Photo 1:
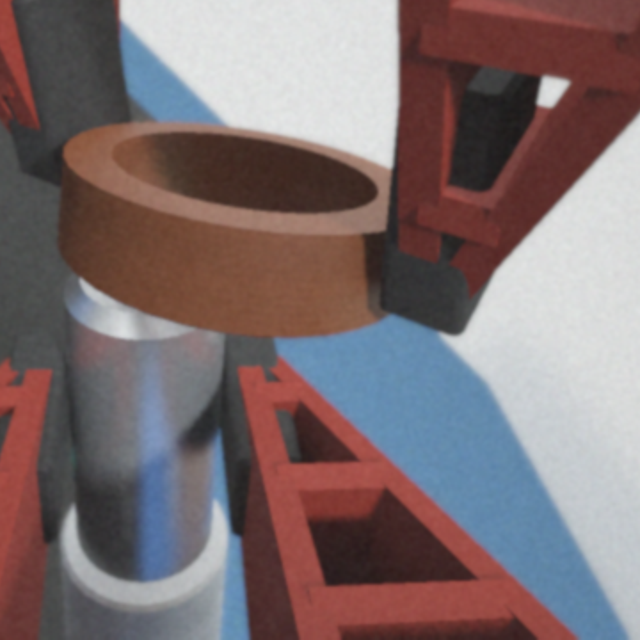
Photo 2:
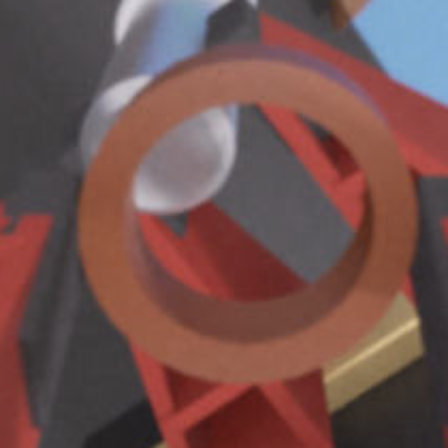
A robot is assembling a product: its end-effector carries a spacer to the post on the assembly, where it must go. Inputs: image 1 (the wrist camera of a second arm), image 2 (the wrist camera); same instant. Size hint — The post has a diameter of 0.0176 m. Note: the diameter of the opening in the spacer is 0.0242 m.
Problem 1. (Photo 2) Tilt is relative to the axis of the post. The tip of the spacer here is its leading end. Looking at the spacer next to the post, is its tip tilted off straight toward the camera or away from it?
Its tip is tilted off away from the camera.
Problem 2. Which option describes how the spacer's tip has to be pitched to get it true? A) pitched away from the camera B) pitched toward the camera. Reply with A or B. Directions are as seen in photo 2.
B
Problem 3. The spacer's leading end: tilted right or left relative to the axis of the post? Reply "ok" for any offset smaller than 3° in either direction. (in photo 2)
ok
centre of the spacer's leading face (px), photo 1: [231, 251]
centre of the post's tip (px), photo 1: [146, 275]
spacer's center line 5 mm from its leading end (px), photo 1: [239, 202]
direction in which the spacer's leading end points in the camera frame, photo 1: [-0.13, 0.95, 0.30]
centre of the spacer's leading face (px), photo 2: [250, 193]
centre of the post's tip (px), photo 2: [155, 154]
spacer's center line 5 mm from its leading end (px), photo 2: [250, 211]
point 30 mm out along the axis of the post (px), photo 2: [111, 334]
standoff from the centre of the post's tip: 7 mm
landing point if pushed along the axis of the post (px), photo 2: [251, 160]
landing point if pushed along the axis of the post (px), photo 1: [227, 314]
